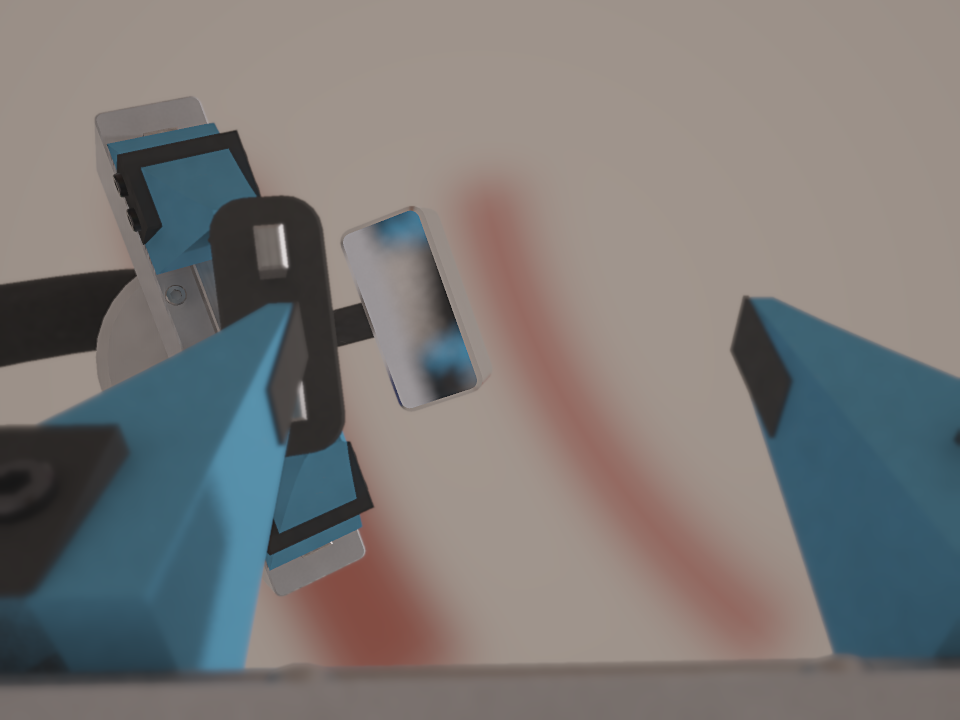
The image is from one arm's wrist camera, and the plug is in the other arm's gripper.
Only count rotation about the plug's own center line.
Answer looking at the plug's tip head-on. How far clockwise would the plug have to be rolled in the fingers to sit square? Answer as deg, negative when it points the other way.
-13
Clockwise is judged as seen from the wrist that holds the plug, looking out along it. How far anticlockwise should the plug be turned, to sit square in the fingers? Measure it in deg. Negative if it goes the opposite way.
-13
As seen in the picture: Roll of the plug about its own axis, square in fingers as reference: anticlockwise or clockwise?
clockwise
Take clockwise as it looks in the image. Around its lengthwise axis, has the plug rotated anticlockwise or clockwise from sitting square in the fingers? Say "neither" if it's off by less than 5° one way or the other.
clockwise
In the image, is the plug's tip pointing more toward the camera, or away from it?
toward
